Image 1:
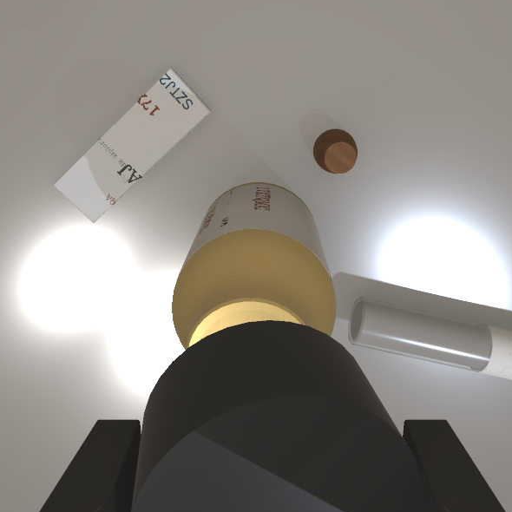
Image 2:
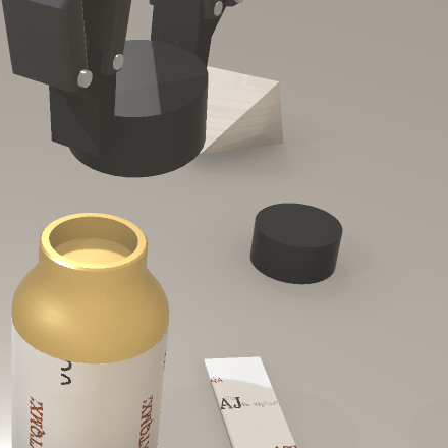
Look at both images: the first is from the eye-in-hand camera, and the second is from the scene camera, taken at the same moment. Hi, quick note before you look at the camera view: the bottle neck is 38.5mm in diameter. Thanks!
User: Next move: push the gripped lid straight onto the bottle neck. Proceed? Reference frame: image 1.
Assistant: No. Swing the gripped lid's tail end 9° left and 2° away from the camera, pivoting on its leading end. Move the gripped lid 3.0 mm left and 17.2 mm away from the camera. Then guide it straight on.
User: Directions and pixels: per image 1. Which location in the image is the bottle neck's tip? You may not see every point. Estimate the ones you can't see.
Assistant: [250, 358]
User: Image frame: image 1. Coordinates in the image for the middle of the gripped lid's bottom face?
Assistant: [260, 424]
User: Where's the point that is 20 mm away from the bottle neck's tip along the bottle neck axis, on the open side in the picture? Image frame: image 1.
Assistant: [247, 403]
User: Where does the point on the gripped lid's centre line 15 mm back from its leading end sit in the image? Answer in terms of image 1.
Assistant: [274, 486]
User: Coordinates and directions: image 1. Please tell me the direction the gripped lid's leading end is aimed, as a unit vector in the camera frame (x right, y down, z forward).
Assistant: [-0.16, -0.25, 0.95]
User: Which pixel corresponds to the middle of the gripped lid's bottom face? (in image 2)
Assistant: [135, 136]
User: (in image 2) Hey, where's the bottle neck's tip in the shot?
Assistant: [93, 239]
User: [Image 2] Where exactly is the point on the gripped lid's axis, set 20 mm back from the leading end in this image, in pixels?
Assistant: [135, 82]
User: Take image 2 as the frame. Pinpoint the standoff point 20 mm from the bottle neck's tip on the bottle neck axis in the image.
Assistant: [95, 190]
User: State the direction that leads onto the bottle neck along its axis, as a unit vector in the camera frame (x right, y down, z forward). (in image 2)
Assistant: [-0.01, 0.84, 0.54]
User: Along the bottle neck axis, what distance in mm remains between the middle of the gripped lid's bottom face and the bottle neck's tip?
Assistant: 47.3 mm
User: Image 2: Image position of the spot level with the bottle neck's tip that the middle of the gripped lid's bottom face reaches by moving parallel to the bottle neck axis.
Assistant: [127, 260]
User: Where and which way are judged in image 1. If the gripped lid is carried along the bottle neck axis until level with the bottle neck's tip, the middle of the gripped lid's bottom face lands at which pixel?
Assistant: [263, 306]
